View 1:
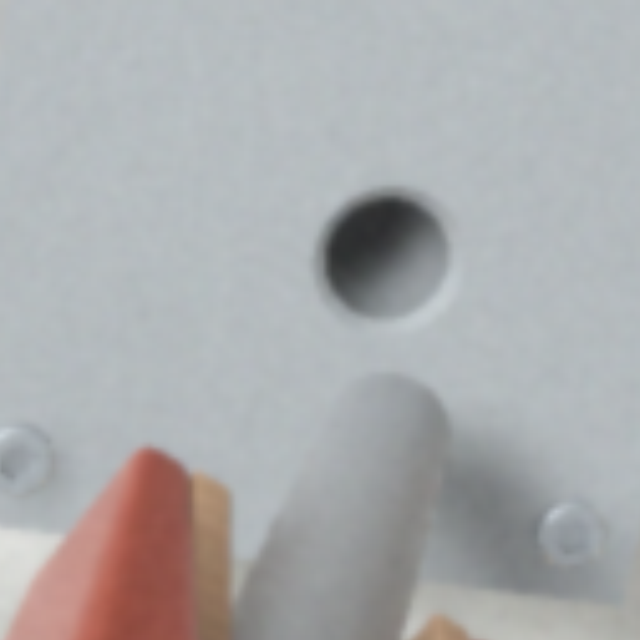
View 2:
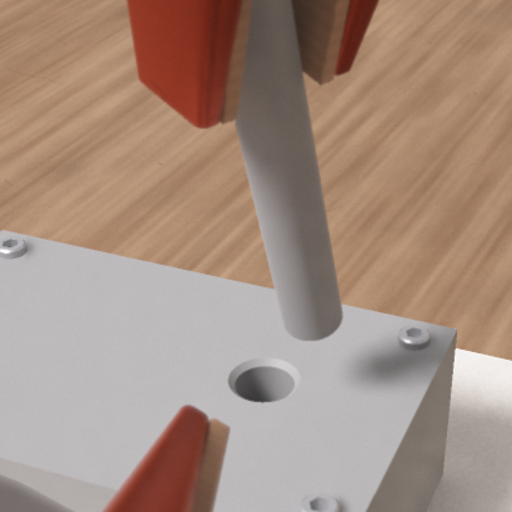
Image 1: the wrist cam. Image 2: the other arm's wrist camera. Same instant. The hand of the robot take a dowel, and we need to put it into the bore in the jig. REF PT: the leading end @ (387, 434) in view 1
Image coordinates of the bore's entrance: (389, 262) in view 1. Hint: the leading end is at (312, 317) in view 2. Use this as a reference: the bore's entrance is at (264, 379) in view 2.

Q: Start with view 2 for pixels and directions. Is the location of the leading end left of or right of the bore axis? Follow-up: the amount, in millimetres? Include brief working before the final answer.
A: Leading end at (312, 317), bore at (264, 379)
Gap along the axis ≈ 14.1 mm
Pushed straight in, it lands at (313, 397)
Its miss has a component of 48.5 px right
Scale that way ≈ 6.79 px/mm
Offset = 48.5 / 6.79 = 7.1 mm
Answer: 7.1 mm right
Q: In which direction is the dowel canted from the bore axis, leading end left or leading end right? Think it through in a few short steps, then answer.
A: Leading end at (312, 317)
30 mm back along its center line: (278, 148)
If it were straight, that would be at (310, 107)
The difference has a component of 34.1 px left
At about 8.6 px/mm, that's 34.1 / 8.6 = 4.0 mm
Its rear end leans asin(4.0 / 30) = 8° that way, so its leading end points right
Answer: right
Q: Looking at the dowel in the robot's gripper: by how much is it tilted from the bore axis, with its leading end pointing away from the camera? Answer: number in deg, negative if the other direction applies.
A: 15
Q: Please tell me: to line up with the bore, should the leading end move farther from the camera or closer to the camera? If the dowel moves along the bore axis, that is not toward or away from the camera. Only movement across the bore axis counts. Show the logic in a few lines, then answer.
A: View 2: leading end at (312, 317), bore at (264, 379)
View 1: leading end at (387, 434), bore at (389, 262)
Let g be the gap along the axis, d the offset away from view 2's camera, and s the offset to the right in view 2
s ≈ 7.1 mm
In view 2 it looks 8.3 mm out along the axis: 0.79 g + 0.61 d - 0.02 s = 8.3
In view 1 it looks -7.2 mm across the axis (right is positive): 0.9 d - 0.44 s = -7.2
Solving: g = 14.2 mm, d = -4.5 mm
Answer: farther
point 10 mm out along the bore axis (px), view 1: (419, 299)
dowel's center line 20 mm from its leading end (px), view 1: (355, 521)
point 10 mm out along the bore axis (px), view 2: (261, 324)
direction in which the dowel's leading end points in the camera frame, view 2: [0.10, 0.53, 0.84]
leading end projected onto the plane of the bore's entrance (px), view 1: (348, 372)
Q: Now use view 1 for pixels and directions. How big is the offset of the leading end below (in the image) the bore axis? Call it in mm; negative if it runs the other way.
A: 8.0
